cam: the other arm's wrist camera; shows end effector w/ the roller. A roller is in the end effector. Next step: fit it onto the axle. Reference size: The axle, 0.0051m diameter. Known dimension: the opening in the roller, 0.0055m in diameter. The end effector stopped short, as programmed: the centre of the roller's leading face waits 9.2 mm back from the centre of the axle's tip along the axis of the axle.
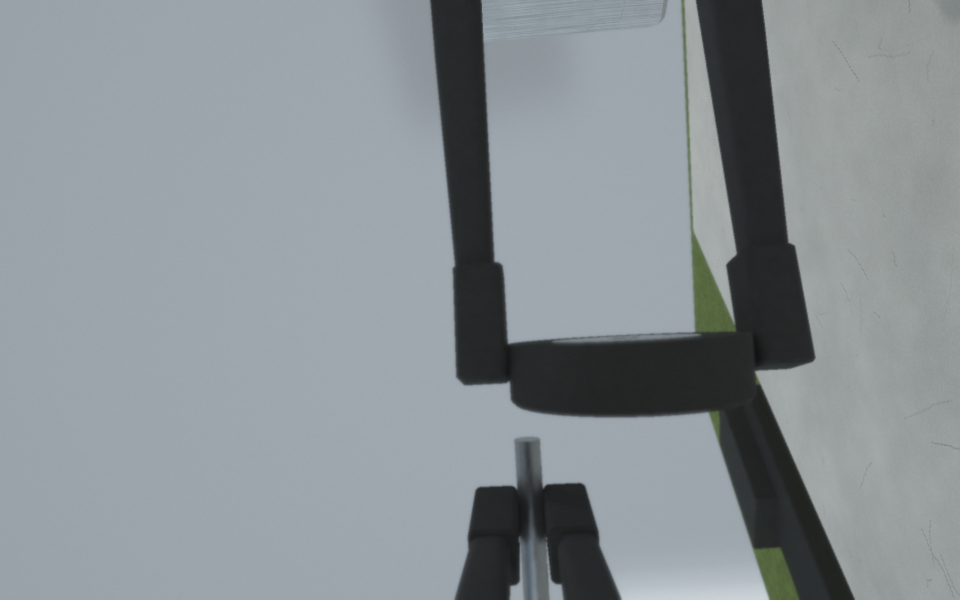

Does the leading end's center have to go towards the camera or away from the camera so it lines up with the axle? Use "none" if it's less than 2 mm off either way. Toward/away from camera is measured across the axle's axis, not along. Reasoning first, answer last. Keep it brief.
Leading end at (628, 399), axle at (527, 439)
Gap along the axis ≈ 9.2 mm
Pushed straight on, it lands at (631, 454)
Its miss has a component of 18.1 px towards the camera
Scale that way ≈ 1.15 px/mm
Offset = 18.1 / 1.15 = 15.7 mm
So: Away
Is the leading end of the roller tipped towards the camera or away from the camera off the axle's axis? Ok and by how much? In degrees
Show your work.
If it were straight, the roller would be seen about 82° from end-on
It's seen about 82° from end-on
Its rear end leans 82 - 82 = 0°
So: 0°
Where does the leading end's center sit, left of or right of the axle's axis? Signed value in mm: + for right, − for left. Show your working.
Leading end at (628, 399), axle at (527, 439)
Gap along the axis ≈ 9.2 mm
Pushed straight on, it lands at (631, 454)
Its miss has a component of 103.0 px right
Scale that way ≈ 5.56 px/mm
Offset = 103.0 / 5.56 = 18.5 mm
So: +18.5
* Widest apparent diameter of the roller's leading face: 245 px
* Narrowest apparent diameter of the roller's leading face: 32 px
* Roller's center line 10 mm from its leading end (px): (624, 339)
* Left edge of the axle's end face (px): (514, 439)
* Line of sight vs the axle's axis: 79°
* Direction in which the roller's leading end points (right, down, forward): [0.05, 1.00, -0.04]
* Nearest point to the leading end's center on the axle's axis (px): (524, 392)
